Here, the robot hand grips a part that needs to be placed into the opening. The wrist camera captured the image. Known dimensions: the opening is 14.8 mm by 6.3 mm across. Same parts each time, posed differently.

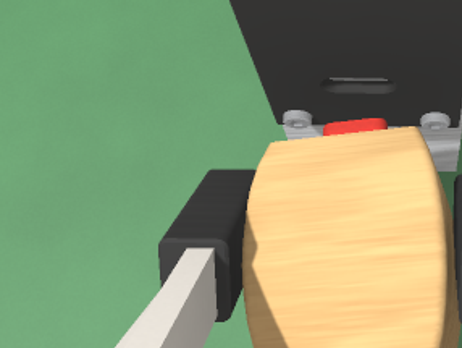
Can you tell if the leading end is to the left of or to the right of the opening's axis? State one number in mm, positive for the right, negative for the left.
-0.2
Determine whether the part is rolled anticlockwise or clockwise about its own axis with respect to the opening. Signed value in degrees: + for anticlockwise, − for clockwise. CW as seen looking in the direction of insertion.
8
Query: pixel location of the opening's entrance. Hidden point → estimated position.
(358, 85)

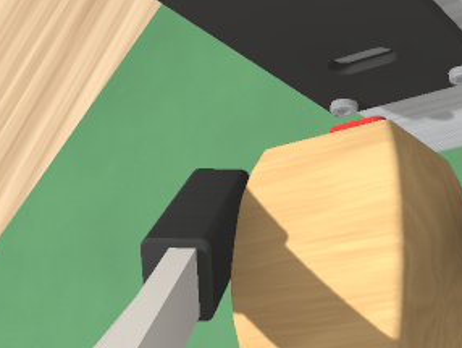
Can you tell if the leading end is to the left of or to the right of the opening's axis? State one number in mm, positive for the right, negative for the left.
-0.7
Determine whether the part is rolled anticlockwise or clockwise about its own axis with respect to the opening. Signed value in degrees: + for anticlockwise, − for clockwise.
0
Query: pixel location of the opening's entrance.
(361, 61)

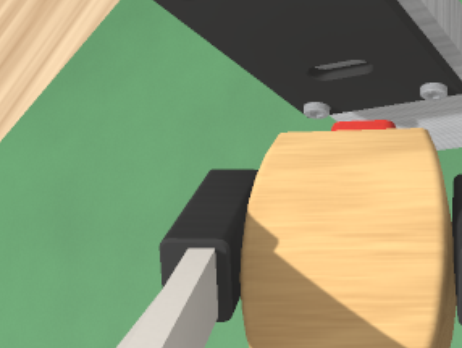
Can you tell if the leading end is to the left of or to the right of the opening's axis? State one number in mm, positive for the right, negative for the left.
5.7
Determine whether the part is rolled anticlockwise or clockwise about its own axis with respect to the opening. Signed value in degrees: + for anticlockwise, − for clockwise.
-17
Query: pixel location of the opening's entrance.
(339, 70)

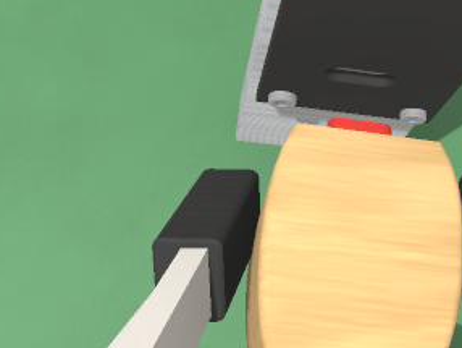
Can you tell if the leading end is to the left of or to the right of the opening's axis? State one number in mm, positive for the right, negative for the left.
0.5
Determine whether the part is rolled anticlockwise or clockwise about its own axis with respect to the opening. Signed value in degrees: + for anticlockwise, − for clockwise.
1
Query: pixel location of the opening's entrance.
(360, 77)

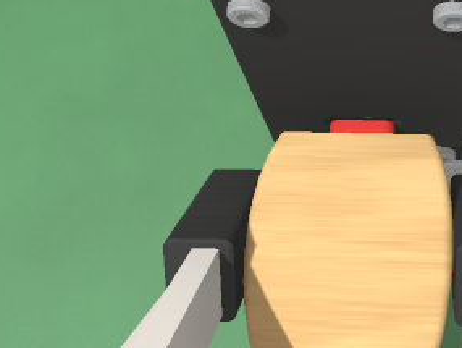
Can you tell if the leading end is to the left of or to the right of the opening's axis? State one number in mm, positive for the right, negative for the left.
0.0
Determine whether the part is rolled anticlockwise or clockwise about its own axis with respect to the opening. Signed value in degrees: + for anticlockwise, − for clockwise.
0
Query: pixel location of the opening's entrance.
(362, 123)

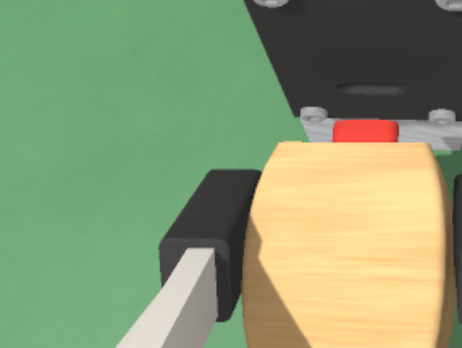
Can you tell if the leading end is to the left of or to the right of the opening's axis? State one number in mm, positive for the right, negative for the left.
-0.6
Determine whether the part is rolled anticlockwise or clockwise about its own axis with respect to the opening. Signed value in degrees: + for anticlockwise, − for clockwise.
7
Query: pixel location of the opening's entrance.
(370, 88)

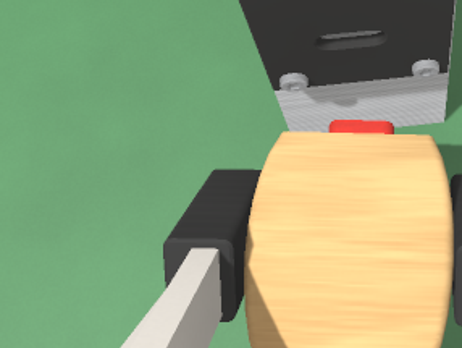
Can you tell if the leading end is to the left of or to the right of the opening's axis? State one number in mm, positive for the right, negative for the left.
0.7
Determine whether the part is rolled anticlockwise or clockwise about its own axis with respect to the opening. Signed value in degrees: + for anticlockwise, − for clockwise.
-1
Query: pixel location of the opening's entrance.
(351, 40)

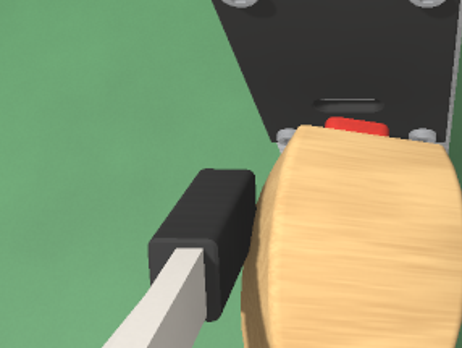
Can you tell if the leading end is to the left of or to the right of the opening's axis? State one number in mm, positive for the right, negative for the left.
2.1
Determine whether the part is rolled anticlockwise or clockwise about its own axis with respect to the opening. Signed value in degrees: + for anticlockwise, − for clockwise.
-20
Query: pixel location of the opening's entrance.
(348, 105)
